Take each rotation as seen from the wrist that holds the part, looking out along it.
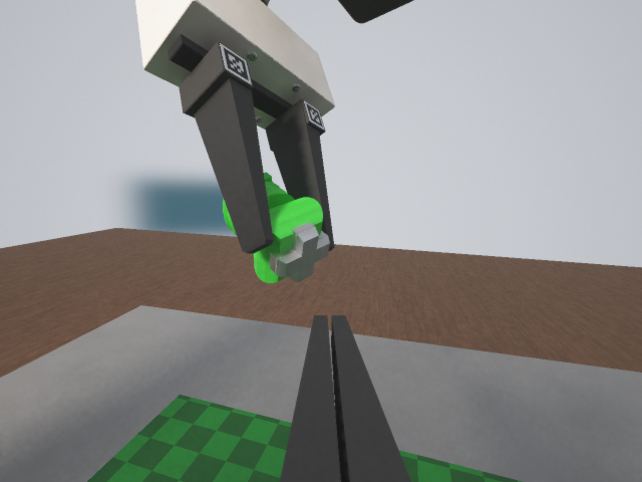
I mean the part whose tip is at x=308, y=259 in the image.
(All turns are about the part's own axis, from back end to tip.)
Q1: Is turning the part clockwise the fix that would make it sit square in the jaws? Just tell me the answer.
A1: no
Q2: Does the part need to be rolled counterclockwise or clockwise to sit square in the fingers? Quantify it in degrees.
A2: 30 deg counterclockwise
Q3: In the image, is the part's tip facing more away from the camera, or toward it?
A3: toward
